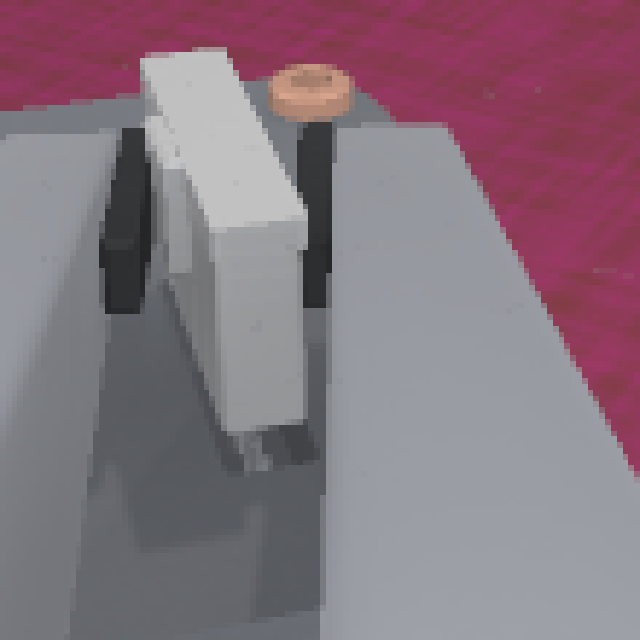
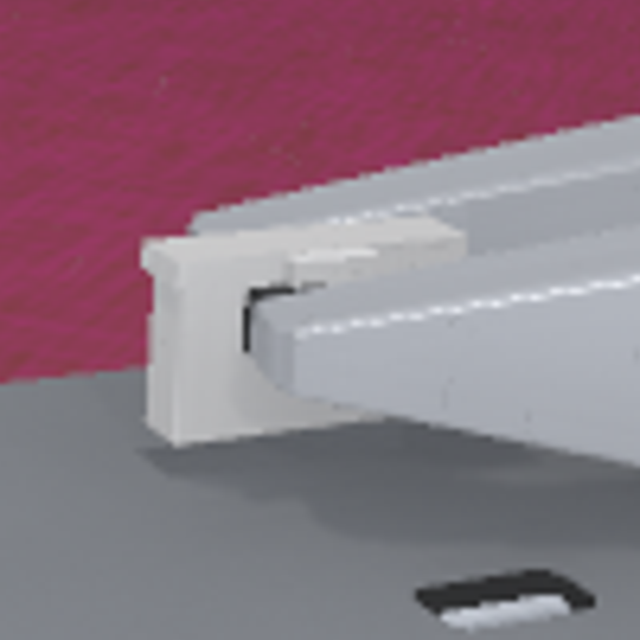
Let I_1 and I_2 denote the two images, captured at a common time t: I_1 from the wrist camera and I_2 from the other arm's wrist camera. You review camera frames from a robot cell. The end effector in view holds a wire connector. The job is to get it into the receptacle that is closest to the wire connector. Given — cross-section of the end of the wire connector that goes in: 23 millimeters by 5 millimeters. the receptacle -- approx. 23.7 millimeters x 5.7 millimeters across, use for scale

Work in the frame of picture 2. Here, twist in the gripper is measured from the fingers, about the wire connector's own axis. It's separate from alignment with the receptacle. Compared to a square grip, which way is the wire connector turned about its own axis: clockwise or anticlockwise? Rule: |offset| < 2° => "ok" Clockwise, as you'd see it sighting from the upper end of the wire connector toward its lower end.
anticlockwise
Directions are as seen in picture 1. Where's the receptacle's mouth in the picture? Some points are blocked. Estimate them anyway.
[234, 364]
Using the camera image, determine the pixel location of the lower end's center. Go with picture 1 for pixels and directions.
[227, 332]
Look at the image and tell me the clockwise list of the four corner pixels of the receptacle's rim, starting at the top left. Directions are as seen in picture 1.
[158, 280], [240, 268], [322, 460], [227, 477]
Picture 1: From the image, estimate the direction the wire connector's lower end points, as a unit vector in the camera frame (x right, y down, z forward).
[-0.01, 0.91, 0.41]
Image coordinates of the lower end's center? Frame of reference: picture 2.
[293, 419]
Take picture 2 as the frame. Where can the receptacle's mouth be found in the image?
[291, 446]
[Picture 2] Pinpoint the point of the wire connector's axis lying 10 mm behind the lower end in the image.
[304, 292]
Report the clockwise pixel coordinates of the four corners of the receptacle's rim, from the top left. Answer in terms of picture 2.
[134, 450], [402, 416], [442, 442], [170, 478]
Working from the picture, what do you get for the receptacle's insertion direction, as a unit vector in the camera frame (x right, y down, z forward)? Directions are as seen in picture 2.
[-0.03, 0.92, 0.39]
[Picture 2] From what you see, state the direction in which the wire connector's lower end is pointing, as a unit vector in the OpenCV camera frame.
[-0.03, 0.92, 0.39]
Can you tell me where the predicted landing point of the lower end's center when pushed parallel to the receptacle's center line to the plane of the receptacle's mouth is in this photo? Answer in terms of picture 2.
[291, 447]
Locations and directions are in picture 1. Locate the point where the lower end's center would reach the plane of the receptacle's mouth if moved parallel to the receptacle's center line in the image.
[229, 363]
